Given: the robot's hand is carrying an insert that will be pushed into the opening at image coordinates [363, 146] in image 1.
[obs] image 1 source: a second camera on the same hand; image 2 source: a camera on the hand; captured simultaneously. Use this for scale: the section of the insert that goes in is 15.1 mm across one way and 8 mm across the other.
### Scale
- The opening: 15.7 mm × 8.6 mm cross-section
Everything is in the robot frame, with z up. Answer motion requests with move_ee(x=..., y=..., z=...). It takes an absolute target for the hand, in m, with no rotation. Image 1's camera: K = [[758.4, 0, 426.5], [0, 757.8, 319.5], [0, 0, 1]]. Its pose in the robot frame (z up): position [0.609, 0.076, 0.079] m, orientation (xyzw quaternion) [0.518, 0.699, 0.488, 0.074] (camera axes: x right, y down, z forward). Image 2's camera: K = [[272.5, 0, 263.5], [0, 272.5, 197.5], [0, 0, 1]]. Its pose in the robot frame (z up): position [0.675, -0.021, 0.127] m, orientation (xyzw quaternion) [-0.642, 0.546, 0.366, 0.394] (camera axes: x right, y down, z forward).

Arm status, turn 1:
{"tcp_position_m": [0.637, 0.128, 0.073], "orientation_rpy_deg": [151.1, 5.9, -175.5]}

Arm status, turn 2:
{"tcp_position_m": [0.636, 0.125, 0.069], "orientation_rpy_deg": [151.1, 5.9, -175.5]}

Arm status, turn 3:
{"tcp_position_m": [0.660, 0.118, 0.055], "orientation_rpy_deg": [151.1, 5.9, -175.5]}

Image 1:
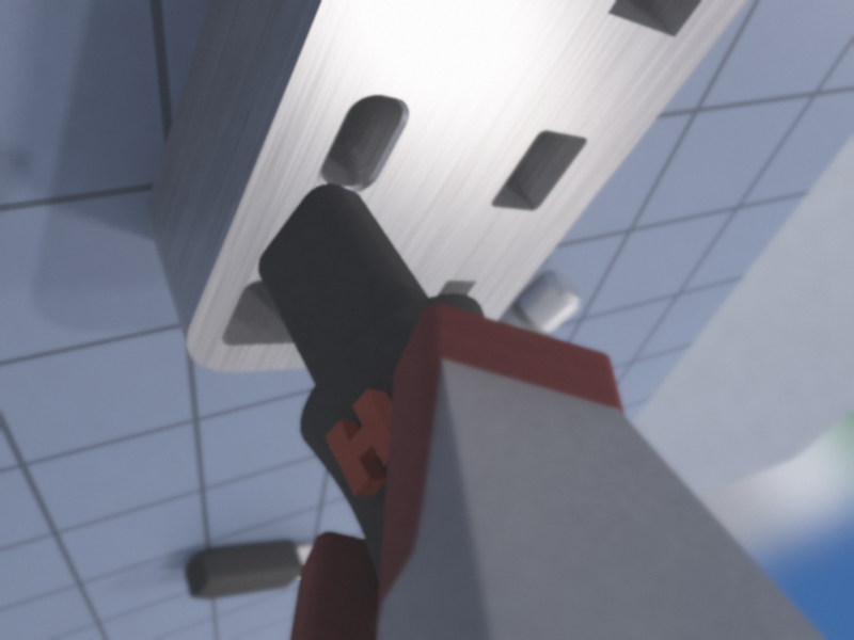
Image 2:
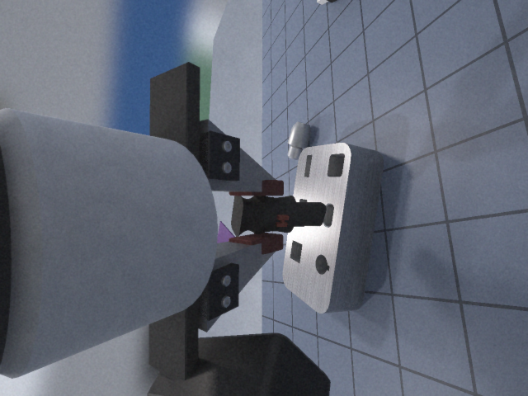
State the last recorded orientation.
[151.1, 5.9, -175.5]
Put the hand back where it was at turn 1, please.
move_ee(x=0.637, y=0.128, z=0.073)
